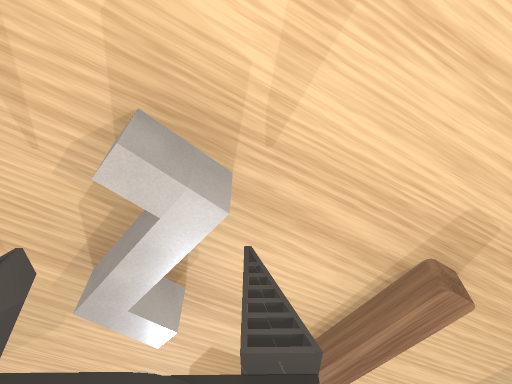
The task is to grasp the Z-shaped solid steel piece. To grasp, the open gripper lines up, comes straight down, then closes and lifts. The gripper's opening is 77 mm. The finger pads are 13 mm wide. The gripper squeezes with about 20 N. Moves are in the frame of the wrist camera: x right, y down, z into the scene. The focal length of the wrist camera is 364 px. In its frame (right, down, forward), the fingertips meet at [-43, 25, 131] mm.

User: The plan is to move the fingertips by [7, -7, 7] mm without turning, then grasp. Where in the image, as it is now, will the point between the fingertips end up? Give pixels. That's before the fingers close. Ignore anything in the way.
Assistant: [163, 238]

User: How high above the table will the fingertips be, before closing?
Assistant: 14 mm

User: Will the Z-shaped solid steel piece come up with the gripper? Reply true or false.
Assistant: true

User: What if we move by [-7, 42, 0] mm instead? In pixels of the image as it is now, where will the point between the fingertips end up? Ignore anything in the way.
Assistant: [117, 377]

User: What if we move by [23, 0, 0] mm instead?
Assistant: [202, 260]
